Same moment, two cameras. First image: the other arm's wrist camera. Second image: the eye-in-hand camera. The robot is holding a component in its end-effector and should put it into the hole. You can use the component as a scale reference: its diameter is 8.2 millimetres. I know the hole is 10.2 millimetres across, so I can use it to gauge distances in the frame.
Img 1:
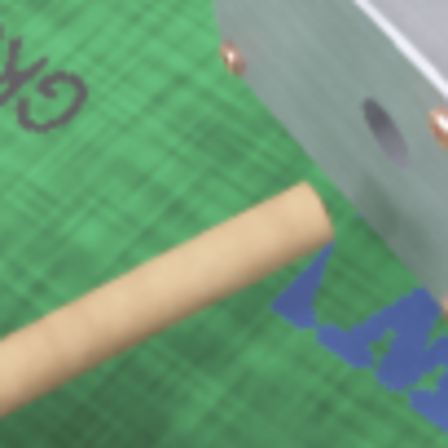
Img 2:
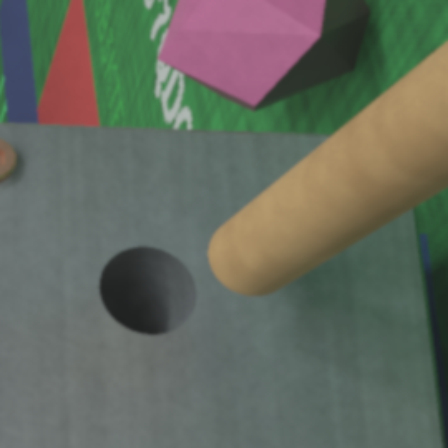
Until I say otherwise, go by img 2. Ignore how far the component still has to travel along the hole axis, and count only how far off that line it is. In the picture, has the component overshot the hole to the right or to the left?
It has overshot to the right.

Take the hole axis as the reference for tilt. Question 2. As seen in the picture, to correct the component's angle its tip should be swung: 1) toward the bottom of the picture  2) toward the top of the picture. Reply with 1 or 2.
1

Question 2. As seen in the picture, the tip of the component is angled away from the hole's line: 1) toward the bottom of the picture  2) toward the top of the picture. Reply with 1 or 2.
2
